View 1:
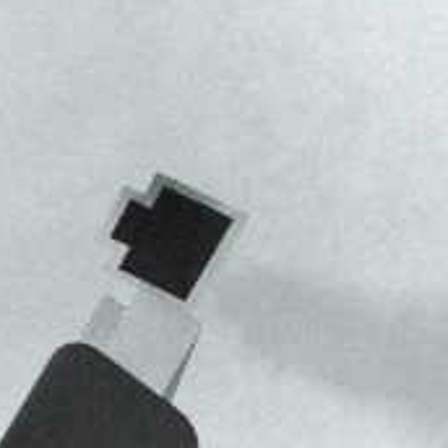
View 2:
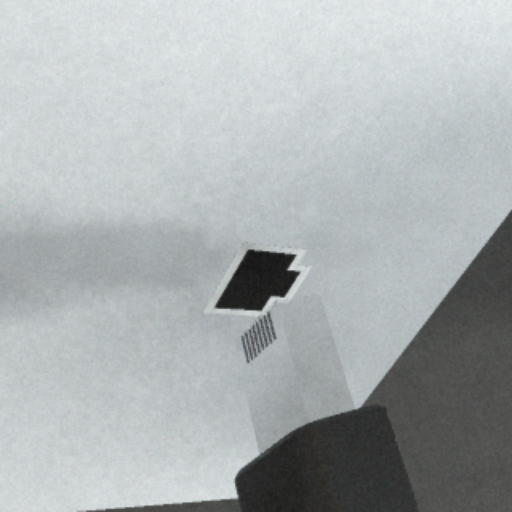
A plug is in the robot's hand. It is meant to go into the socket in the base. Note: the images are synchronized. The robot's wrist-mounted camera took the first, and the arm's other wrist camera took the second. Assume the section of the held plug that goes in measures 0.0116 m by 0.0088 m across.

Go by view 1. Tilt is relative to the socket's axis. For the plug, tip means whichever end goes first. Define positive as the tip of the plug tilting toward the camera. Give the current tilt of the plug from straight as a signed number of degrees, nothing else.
-15

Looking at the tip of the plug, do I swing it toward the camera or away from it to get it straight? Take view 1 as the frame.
Toward

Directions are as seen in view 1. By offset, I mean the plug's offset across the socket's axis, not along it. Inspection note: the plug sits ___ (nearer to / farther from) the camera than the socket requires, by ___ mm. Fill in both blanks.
Farther from, 4 mm

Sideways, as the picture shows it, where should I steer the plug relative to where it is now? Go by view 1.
Further right

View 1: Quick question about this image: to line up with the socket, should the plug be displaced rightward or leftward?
It should be displaced rightward.

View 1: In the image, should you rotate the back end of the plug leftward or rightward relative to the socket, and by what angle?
Rightward, 9°

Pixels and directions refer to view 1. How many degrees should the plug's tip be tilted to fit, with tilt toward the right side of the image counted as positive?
-9°

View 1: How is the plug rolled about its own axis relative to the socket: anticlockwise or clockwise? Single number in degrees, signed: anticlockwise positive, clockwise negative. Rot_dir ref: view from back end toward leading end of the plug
-2

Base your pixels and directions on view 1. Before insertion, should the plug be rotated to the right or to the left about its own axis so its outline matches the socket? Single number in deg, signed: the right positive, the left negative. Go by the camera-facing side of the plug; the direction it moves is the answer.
-2

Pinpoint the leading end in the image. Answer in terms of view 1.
(144, 349)

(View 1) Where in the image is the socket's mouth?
(174, 244)

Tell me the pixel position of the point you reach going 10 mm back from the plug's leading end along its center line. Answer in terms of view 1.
(110, 419)

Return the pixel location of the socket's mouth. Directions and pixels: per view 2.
(255, 281)

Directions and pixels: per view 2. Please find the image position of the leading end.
(276, 316)

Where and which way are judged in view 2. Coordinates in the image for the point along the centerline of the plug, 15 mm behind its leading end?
(308, 438)

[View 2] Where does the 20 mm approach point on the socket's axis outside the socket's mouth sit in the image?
(278, 417)

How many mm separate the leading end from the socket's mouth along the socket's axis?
9 mm

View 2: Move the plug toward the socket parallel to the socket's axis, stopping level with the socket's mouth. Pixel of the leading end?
(265, 261)

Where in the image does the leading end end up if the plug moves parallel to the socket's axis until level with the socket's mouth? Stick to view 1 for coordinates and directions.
(160, 271)
